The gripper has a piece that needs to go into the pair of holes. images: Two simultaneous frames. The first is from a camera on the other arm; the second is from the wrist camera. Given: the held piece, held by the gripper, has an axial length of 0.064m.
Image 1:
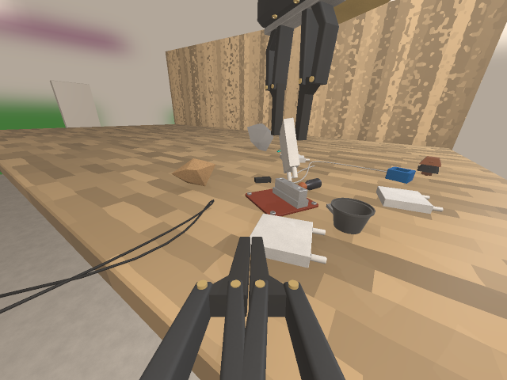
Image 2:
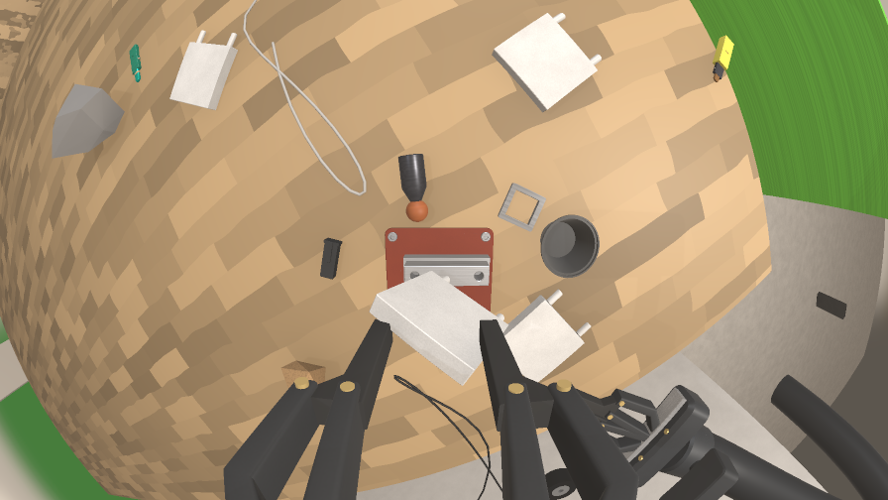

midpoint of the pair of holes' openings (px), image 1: (290, 183)
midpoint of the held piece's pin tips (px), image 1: (292, 179)
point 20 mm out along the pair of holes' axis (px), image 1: (291, 168)
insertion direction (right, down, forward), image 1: [-0.03, 0.92, 0.39]
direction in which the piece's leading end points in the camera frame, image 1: [0.13, 0.99, -0.03]
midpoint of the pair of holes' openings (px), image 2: (446, 276)
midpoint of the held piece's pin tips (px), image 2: (472, 298)
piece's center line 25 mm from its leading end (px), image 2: (455, 311)
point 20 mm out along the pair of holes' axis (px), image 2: (447, 287)
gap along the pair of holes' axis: 11.3 mm
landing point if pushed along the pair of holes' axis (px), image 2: (471, 291)
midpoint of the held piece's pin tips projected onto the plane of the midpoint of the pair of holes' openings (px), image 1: (291, 188)

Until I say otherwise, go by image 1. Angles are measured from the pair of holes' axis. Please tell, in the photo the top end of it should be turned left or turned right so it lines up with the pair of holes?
right

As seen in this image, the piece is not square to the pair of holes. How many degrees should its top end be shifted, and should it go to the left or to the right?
13.6 degrees, to the right

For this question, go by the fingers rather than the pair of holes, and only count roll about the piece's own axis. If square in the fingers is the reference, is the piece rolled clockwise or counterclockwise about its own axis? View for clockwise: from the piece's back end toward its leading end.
clockwise

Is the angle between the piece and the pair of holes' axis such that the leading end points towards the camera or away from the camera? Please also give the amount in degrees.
22.8° towards

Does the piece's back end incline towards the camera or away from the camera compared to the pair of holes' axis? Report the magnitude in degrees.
22.8° away

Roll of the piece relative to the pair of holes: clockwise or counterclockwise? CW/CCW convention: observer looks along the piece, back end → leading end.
clockwise

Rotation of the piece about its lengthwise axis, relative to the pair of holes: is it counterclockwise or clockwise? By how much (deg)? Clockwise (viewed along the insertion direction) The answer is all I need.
27.9° clockwise

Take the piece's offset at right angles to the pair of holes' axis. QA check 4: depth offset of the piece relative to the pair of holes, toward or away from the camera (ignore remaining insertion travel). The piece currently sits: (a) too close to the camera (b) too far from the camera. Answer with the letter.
a

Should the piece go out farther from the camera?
Yes

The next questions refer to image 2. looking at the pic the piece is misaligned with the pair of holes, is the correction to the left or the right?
to the left

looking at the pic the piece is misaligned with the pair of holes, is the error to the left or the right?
to the right
